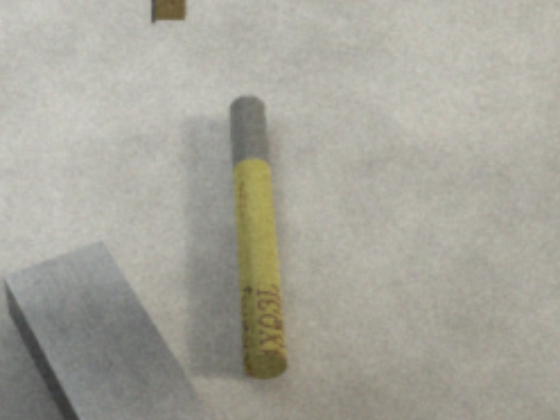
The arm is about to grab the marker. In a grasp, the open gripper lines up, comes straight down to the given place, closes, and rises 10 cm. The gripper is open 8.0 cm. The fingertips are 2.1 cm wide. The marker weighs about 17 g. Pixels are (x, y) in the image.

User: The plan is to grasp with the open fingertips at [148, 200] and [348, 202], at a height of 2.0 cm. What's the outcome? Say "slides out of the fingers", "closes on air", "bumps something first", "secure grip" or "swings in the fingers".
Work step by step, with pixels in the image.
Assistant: Way in: clear.
Between the pads: nothing. They close 0.4 cm short of it.
Answer: closes on air
